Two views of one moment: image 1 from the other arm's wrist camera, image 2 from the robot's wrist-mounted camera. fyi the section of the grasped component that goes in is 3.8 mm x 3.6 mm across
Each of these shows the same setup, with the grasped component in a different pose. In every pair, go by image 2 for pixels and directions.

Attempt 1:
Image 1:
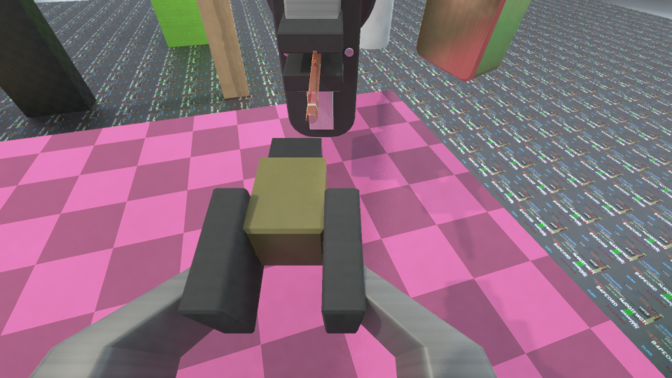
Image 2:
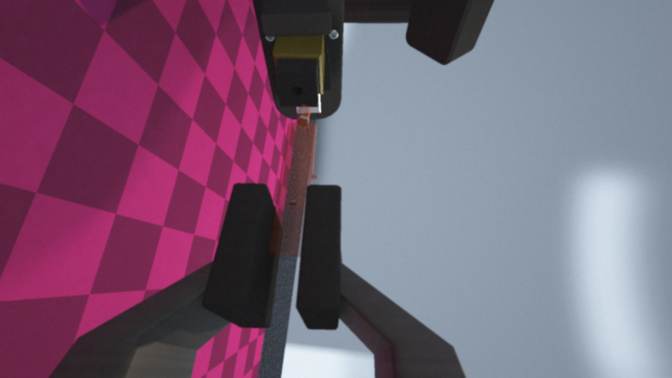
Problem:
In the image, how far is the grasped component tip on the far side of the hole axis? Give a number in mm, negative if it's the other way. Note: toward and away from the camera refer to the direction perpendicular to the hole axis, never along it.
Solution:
-3.7

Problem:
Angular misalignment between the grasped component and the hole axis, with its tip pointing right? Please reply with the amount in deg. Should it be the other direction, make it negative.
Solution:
+1
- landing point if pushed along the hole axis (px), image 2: [307, 83]

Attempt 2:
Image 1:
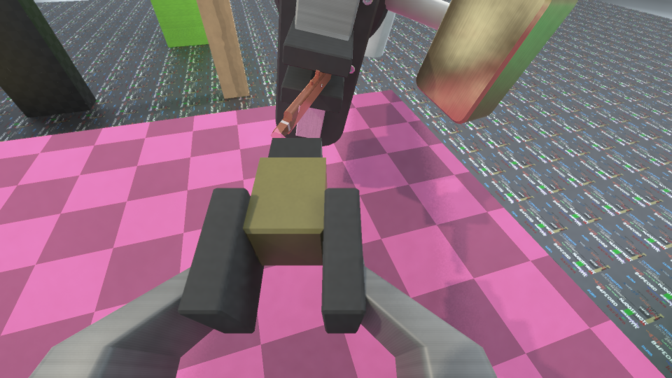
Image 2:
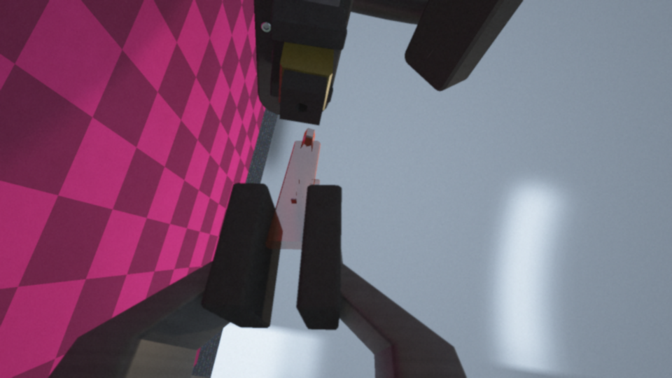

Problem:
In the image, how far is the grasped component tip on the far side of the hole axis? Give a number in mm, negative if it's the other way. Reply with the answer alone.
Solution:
+6.9

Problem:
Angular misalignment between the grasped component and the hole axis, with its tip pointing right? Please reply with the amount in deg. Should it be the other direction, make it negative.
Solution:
+4

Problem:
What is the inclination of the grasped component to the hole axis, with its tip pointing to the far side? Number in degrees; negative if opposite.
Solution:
+18
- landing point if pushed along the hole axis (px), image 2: [311, 123]
